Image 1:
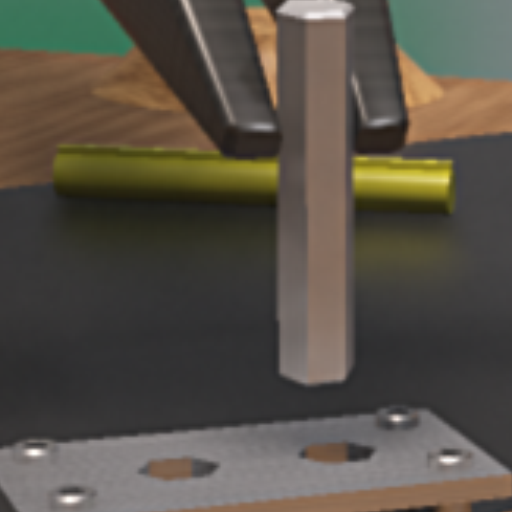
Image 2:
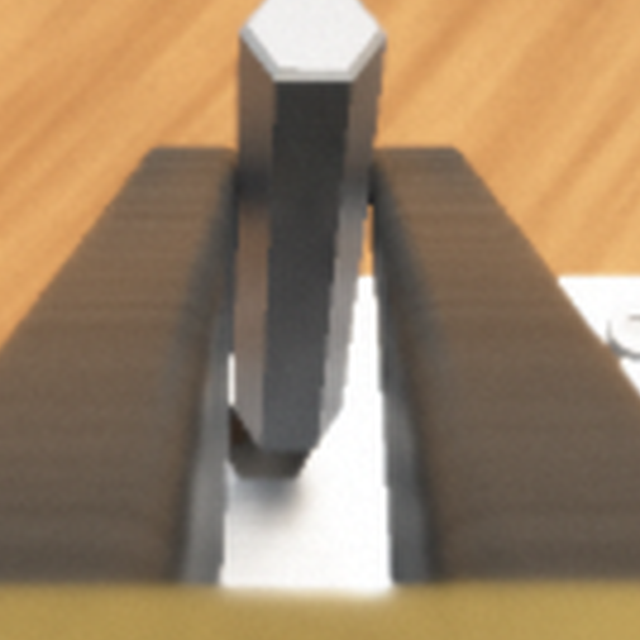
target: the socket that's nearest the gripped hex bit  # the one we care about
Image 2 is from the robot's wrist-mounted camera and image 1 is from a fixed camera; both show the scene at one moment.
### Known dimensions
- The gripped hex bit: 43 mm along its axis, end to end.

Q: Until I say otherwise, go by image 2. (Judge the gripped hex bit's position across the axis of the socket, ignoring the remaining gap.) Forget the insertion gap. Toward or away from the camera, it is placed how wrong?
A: Too much toward the camera
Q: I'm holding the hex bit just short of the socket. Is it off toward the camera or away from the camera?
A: It's off toward the camera.
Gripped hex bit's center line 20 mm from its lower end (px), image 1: [316, 207]
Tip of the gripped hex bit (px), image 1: [316, 373]
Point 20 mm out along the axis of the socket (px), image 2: [262, 327]
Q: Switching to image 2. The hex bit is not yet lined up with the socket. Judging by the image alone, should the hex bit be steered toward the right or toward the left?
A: Toward the left
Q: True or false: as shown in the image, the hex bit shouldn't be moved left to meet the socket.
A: False
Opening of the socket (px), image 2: [268, 435]
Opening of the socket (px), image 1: [337, 452]
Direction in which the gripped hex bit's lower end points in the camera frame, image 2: [-0.05, 0.61, 0.79]
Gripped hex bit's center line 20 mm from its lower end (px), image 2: [298, 262]
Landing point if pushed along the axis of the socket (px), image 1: [316, 450]
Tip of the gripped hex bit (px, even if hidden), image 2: [289, 411]
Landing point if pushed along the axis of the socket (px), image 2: [290, 456]
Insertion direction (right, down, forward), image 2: [0.00, 0.51, 0.86]
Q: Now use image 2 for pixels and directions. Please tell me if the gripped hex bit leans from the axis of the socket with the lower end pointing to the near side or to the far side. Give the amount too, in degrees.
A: 7° to the near side
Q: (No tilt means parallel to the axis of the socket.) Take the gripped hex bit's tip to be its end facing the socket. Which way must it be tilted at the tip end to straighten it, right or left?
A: right
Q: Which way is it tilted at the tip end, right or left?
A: left
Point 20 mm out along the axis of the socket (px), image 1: [337, 282]
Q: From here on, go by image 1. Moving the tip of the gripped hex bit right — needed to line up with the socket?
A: Yes
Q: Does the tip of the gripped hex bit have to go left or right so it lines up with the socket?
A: Right
